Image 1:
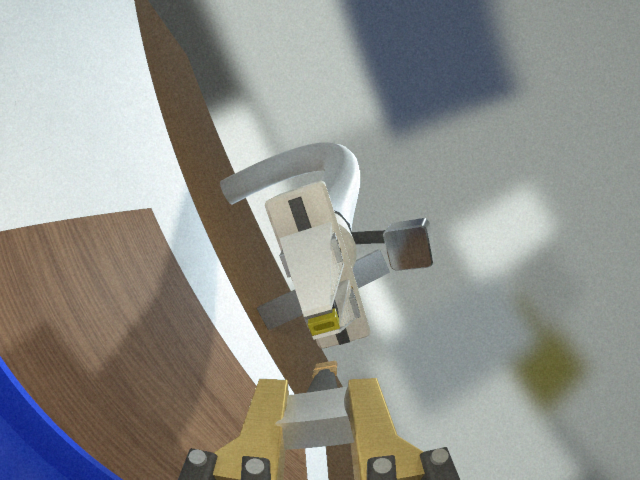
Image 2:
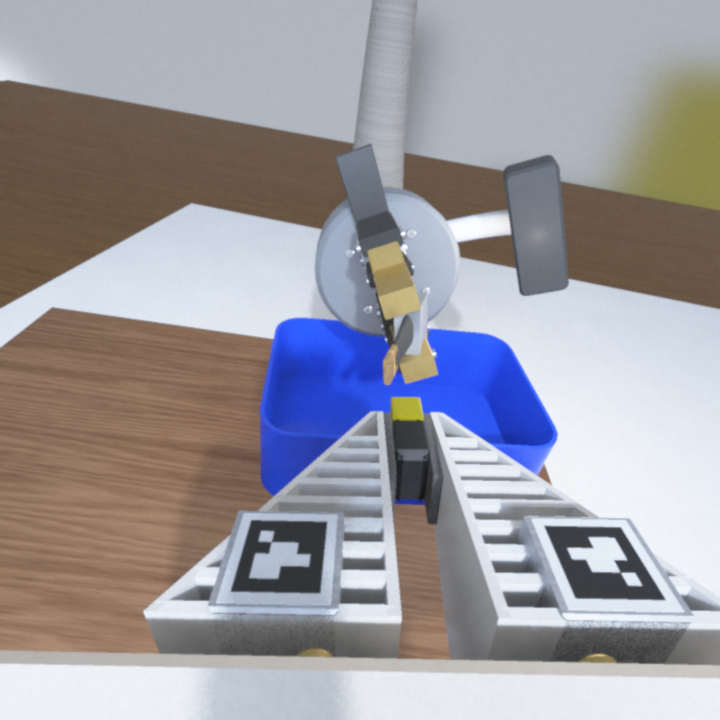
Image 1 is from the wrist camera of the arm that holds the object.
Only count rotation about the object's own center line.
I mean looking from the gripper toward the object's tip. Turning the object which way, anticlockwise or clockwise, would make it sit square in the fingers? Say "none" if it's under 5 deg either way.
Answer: clockwise
